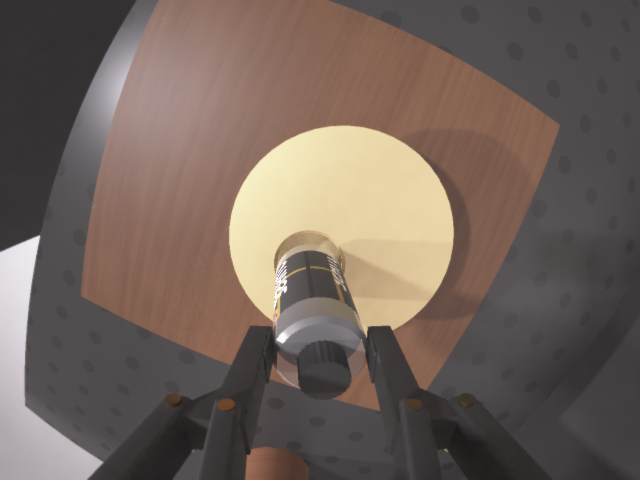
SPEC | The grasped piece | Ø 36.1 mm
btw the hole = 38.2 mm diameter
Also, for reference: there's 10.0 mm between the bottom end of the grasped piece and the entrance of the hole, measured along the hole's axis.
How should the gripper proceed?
Tilt the grasped piece's rear end 6° to the left and 3° nearer to the camera, pivoting on its leading end. Shift the grasped piece 1 mm nearer to the camera. Then push it straight in.
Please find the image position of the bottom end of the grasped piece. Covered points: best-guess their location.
[308, 273]
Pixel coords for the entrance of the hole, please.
[309, 265]
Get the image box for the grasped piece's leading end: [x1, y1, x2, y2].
[279, 246, 336, 298]
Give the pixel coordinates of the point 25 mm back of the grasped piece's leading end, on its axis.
[311, 294]
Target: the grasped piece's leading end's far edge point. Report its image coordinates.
[306, 298]
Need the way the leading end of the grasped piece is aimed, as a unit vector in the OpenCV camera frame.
[-0.09, -0.33, 0.94]
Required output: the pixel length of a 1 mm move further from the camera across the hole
1.6
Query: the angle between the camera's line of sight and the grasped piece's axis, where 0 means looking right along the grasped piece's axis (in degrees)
25
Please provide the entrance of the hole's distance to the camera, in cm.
19.9 cm
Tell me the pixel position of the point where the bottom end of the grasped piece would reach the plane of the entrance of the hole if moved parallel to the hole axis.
[308, 267]
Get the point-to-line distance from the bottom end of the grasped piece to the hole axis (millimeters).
1
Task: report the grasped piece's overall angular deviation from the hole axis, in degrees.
7
